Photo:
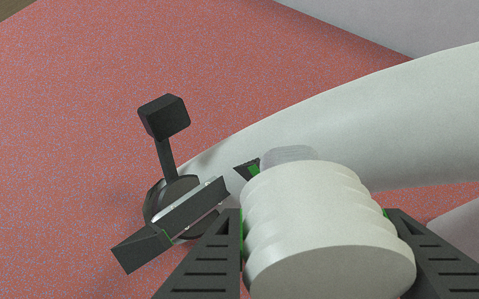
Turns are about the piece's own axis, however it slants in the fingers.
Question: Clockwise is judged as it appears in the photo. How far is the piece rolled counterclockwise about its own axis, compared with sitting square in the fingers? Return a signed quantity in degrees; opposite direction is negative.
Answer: 7

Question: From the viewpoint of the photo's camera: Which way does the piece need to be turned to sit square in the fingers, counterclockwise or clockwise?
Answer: clockwise

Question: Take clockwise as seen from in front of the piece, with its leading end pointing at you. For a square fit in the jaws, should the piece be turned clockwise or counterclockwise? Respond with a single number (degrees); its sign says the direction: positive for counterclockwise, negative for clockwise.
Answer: 7

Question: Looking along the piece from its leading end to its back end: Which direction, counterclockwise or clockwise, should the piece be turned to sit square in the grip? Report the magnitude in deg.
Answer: counterclockwise, 7 deg

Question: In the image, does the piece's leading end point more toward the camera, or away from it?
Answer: away
